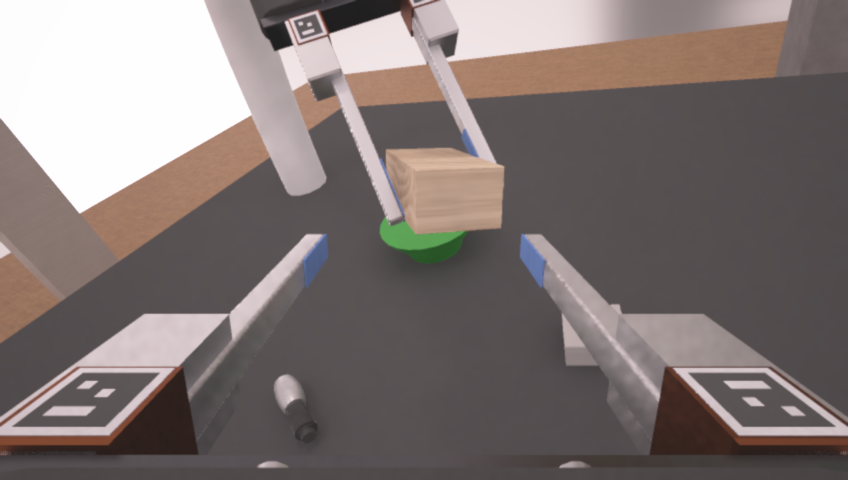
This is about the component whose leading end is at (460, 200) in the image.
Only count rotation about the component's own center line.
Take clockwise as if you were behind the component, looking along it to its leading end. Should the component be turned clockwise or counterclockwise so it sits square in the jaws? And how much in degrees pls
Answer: clockwise, 18 degrees

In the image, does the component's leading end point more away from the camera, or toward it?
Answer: toward

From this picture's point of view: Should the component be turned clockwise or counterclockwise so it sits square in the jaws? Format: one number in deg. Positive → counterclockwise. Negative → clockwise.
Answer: 18
